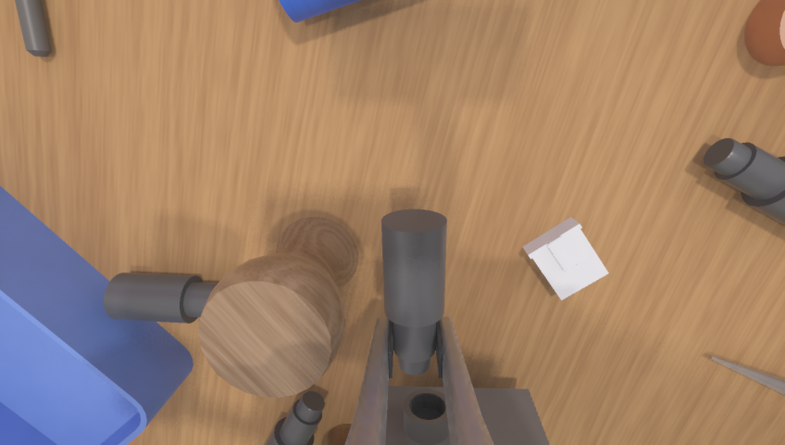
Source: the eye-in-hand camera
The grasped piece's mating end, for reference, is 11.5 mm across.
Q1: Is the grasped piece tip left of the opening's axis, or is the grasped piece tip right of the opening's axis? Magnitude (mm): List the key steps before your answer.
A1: Tip at [414, 364], opening at [427, 405]
Gap along the axis ≈ 21.2 mm
Pushed straight in, it lands at [414, 412]
Its miss has a component of 12.8 px left
Scale that way ≈ 2.67 px/mm
Offset = 12.8 / 2.67 = 4.8 mm
Answer: 4.8 mm left
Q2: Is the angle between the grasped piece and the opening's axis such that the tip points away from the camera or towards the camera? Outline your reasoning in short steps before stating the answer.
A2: If it were straight, the grasped piece would be seen about 53° from end-on
It's seen about 49° from end-on
Its back end leans 53 - 49 = 4° towards the camera, so its tip points away from the camera
Answer: away
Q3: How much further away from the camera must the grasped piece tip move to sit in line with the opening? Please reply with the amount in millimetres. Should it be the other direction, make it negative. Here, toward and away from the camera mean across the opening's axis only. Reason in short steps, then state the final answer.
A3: Tip at [414, 364], opening at [427, 405]
Gap along the axis ≈ 21.2 mm
Pushed straight in, it lands at [414, 412]
Its miss has a component of 7.3 px towards the camera
Scale that way ≈ 1.99 px/mm
Offset = 7.3 / 1.99 = 3.7 mm
Answer: 3.7
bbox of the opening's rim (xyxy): [410, 393, 444, 419]
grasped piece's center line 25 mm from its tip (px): [414, 303]
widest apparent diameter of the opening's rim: 35 px
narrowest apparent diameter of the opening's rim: 25 px
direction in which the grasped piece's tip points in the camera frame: [0.02, 0.93, 0.36]
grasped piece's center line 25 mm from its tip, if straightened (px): [414, 301]
